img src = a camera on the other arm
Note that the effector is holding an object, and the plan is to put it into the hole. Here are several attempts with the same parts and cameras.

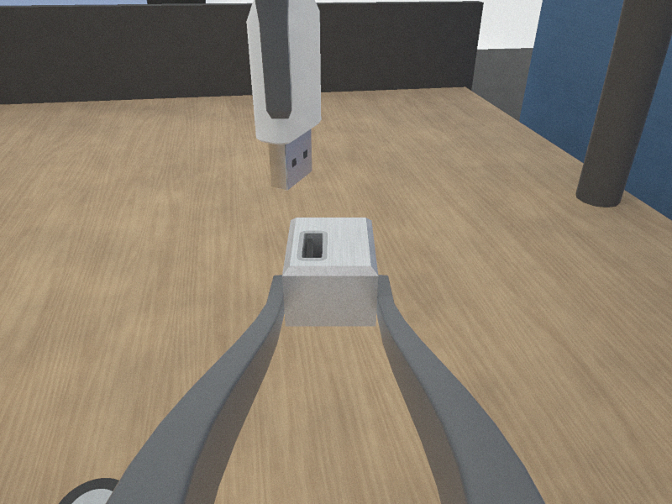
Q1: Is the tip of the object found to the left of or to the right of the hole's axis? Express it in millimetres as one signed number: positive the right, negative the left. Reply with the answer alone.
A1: -4
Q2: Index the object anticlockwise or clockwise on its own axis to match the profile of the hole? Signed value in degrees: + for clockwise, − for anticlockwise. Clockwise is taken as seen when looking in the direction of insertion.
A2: -26
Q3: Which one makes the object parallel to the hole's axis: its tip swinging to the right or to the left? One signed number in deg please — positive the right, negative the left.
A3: 0
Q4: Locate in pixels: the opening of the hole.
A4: (312, 245)
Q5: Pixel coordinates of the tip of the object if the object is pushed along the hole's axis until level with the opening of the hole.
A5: (295, 245)
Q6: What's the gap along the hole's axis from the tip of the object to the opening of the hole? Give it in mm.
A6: 18 mm

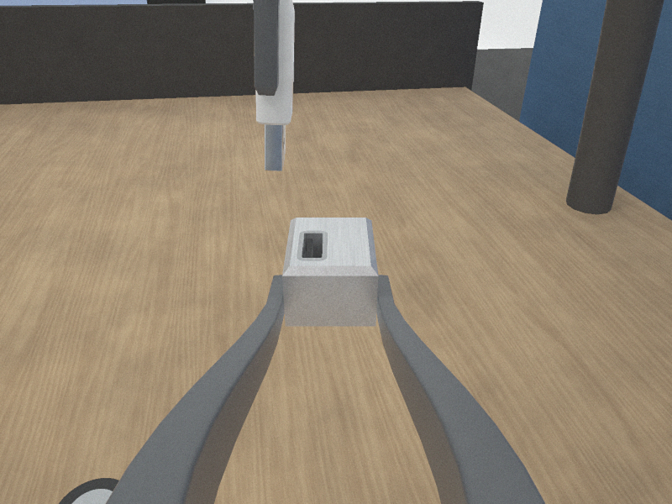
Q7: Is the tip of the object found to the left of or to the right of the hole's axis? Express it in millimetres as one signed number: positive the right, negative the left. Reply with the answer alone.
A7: -9
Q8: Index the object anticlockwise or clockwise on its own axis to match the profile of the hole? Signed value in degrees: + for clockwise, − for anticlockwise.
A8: +2
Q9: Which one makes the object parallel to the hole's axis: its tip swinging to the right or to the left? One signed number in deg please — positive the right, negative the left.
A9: +4
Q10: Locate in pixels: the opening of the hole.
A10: (312, 245)
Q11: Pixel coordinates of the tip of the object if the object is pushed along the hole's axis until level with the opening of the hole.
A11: (278, 223)
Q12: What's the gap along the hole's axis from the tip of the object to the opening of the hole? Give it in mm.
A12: 17 mm

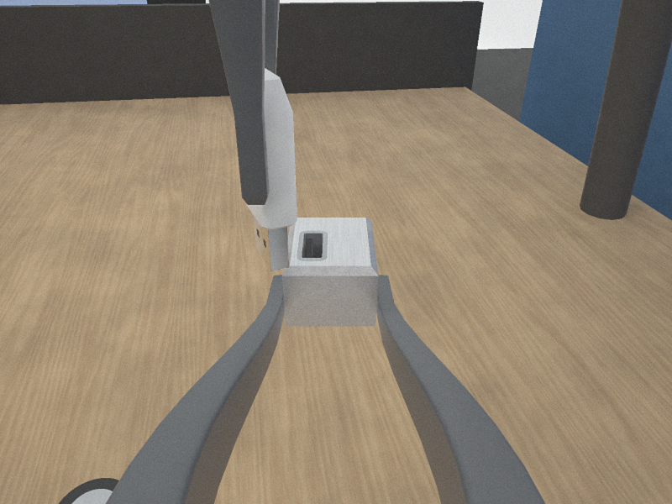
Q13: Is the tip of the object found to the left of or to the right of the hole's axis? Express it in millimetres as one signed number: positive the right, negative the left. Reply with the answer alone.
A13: -10
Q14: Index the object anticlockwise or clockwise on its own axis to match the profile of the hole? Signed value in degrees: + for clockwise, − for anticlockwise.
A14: +23
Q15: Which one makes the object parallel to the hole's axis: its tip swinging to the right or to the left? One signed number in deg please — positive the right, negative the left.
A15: 0
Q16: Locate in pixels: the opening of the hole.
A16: (312, 245)
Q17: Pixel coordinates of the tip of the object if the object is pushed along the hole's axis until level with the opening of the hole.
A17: (273, 267)
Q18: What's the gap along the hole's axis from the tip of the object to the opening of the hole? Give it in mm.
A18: 3 mm

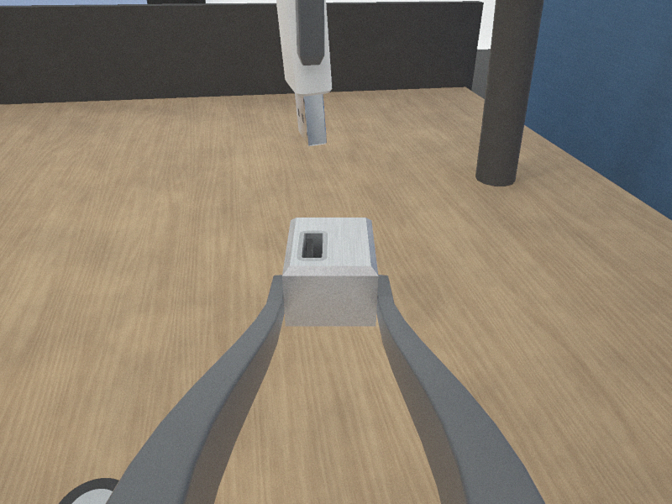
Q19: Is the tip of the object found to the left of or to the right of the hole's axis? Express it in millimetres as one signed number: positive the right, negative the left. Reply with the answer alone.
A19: +1
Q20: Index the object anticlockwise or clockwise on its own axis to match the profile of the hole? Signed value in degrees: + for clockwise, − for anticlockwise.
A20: +14
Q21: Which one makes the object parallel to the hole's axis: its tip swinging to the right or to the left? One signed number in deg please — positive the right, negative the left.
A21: -4
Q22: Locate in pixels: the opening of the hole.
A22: (312, 245)
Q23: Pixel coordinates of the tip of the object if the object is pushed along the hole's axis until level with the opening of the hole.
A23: (314, 235)
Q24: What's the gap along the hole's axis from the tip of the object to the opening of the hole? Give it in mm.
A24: 26 mm

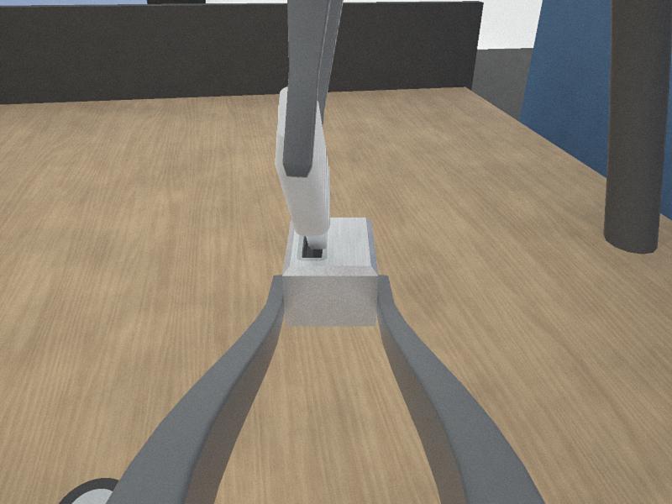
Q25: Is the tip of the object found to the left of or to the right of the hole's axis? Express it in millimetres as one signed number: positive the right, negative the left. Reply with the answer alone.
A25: +2
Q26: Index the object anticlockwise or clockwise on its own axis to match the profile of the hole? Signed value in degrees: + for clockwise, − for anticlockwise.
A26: -1
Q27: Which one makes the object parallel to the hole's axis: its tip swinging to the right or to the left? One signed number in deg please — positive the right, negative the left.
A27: -6
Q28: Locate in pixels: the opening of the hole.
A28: (312, 245)
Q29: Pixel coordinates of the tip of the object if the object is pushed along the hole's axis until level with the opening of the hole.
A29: (319, 244)
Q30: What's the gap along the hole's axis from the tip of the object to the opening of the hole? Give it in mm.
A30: 5 mm
